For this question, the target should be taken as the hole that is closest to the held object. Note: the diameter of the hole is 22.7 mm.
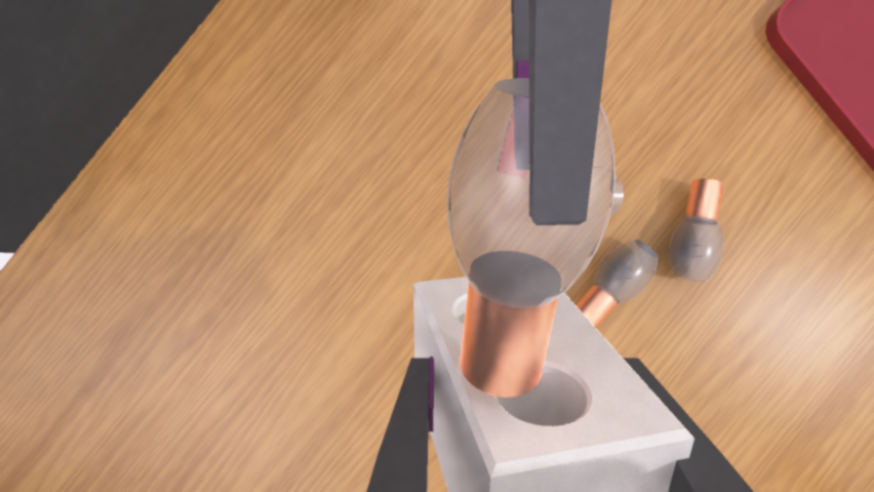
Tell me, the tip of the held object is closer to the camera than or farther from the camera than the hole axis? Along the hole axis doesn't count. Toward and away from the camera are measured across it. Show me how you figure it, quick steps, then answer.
Tip at (499, 368), hole at (541, 390)
Gap along the axis ≈ 6.9 mm
Pushed straight in, it lands at (498, 391)
Its miss has a component of 6.8 px closer to the camera
Scale that way ≈ 2.65 px/mm
Offset = 6.8 / 2.65 = 2.6 mm
Final answer: Closer

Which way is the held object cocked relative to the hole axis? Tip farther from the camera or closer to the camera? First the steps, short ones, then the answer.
Tip at (499, 368)
30 mm back along its center line: (517, 262)
If it were straight, that would be at (507, 258)
The difference has a component of 3.3 px closer to the camera
At about 2.05 px/mm, that's 3.3 / 2.05 = 1.6 mm
Its tail end leans asin(1.6 / 30) = 3° that way, so its tip points farther from the camera
Final answer: Farther
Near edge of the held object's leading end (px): (495, 396)
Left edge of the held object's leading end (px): (461, 361)
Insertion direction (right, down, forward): [-0.01, 0.91, 0.43]
